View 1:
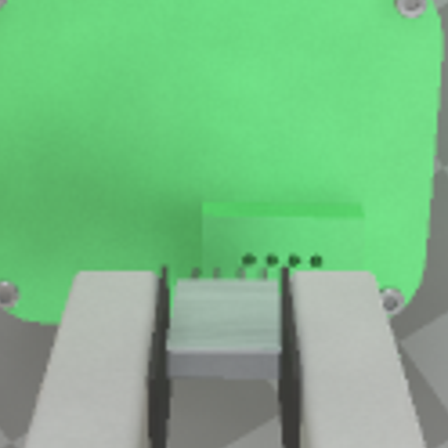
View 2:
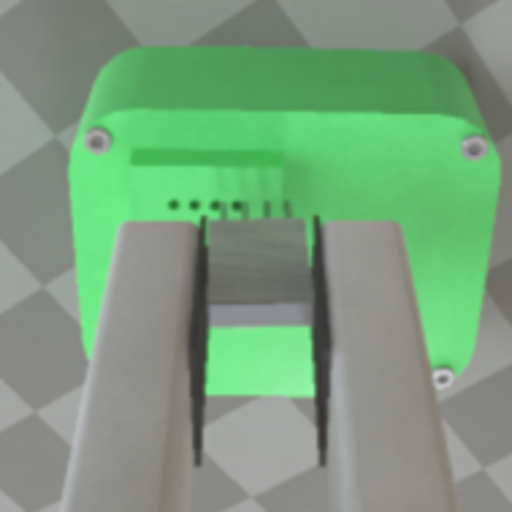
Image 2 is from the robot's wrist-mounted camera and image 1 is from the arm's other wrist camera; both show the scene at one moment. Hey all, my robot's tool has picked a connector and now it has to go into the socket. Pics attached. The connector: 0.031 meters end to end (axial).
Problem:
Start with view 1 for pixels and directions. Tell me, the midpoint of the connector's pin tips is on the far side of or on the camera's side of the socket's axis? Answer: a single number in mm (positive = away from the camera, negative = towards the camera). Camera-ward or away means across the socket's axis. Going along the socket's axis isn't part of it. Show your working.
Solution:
View 1: leading end at [229, 271], socket at [282, 261]
View 2: leading end at [255, 204], socket at [205, 205]
Let g be the gap along the axis, d the offset away from view 1's camera, and s the offset to the right in view 1
s ≈ -8.4 mm
In view 1 it looks 0.6 mm out along the axis: 0.39 g + 0.92 d + 0.06 s = 0.6
In view 2 it looks -1.0 mm out along the axis: 0.51 g - 0.85 d + 0.15 s = -1.0
Solving: g = 1.5 mm, d = 0.6 mm
Final answer: 0.6
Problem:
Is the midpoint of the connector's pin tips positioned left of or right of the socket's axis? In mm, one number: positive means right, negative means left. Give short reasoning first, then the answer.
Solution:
Leading end at [229, 271], socket at [282, 261]
Gap along the axis ≈ 1.3 mm
Pushed straight in, it lands at [229, 268]
Its miss has a component of 53.7 px left
Scale that way ≈ 6.39 px/mm
Offset = 53.7 / 6.39 = 8.4 mm
Final answer: -8.4
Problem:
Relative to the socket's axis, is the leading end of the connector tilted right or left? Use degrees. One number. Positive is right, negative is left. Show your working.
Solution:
Leading end at [229, 271]
30 mm back along its center line: [223, 362]
If it were straight, that would be at [230, 362]
The difference has a component of 6.7 px left
At about 7.62 px/mm, that's 6.7 / 7.62 = 0.9 mm
Its back end leans asin(0.9 / 30) = 2° that way, so its leading end points right
Final answer: 2
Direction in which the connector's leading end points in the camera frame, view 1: [0.03, -0.36, 0.93]
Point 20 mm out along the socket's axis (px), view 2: [199, 273]
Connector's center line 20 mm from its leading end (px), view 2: [259, 272]
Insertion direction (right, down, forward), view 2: [0.00, -0.48, 0.88]
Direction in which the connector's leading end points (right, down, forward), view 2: [-0.03, -0.48, 0.88]
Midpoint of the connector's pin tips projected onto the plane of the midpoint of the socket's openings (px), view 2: [255, 200]
